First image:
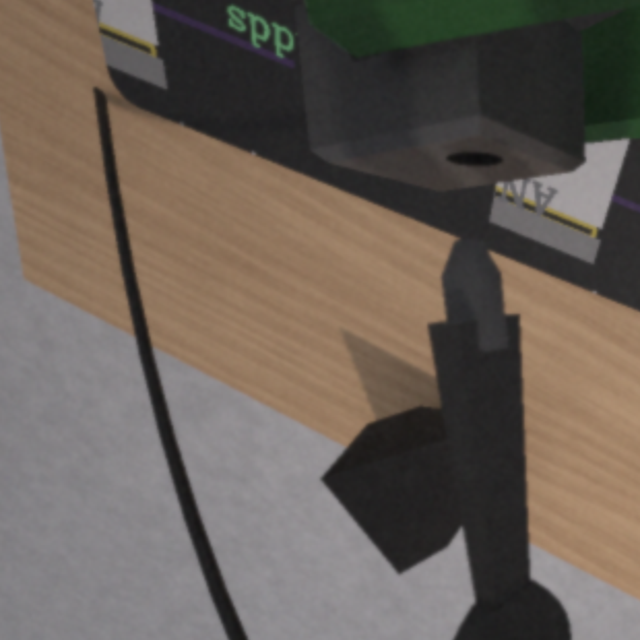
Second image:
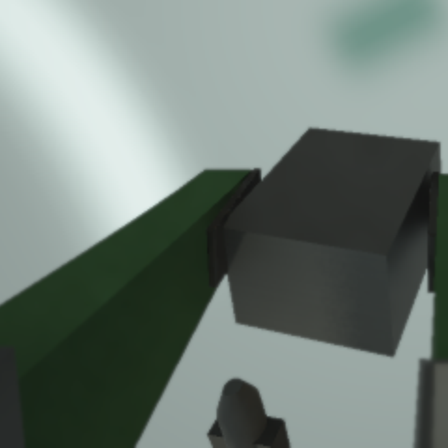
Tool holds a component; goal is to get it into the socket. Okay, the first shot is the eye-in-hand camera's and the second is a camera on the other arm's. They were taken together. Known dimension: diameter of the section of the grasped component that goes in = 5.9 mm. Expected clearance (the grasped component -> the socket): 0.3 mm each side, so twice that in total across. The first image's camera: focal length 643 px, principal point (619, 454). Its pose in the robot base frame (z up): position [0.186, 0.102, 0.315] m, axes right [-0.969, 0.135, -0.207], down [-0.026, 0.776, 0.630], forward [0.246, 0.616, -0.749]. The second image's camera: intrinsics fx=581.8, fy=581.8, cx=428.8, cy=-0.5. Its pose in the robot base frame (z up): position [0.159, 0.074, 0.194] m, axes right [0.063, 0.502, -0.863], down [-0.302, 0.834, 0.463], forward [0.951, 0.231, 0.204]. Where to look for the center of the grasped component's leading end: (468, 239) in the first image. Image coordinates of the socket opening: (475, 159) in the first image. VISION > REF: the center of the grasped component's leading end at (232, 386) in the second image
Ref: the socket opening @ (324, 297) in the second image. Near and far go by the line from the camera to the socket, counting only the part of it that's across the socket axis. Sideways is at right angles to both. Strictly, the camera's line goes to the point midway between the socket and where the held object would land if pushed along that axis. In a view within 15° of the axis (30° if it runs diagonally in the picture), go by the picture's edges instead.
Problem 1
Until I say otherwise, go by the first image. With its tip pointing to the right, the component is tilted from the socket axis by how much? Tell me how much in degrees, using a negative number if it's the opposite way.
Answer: -2
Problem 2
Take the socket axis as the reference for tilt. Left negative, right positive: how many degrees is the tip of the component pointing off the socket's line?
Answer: -2°
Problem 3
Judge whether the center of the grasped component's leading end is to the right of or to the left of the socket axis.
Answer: Left
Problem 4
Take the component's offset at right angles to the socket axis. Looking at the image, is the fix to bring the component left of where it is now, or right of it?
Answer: The fix is to bring it right.
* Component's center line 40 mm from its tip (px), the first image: (505, 601)
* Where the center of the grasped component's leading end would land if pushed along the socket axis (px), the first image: (460, 122)
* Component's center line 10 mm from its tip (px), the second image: (249, 439)
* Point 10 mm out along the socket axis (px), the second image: (331, 354)
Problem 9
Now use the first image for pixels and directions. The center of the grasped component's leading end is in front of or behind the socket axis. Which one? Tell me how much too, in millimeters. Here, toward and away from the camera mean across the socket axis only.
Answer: In front, 13.4 mm
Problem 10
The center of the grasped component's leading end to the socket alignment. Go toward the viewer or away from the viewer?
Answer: Away
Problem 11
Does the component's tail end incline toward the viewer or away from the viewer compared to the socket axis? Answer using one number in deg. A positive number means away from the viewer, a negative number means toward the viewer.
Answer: +6
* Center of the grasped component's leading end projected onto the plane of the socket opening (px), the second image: (220, 325)
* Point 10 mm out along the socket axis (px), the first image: (480, 249)
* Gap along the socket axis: 10.6 mm
